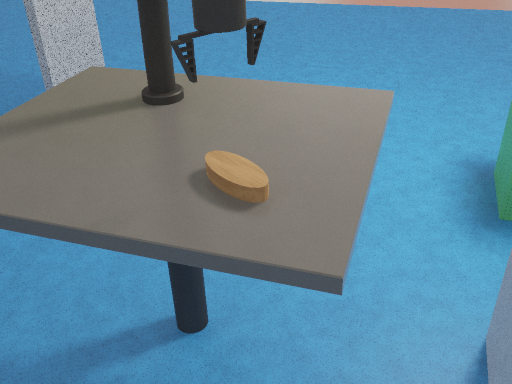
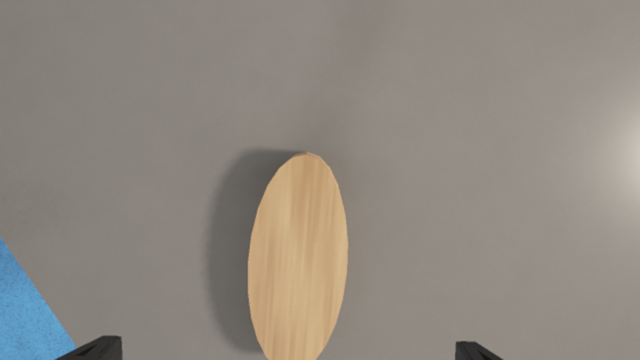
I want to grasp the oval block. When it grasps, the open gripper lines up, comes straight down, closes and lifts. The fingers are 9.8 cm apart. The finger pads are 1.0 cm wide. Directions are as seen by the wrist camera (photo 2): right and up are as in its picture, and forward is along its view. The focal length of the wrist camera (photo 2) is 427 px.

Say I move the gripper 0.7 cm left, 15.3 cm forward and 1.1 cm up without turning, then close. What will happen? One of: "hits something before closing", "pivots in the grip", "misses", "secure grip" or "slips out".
secure grip

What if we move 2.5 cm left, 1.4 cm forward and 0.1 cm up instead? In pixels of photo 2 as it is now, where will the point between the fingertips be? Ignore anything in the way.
(215, 333)
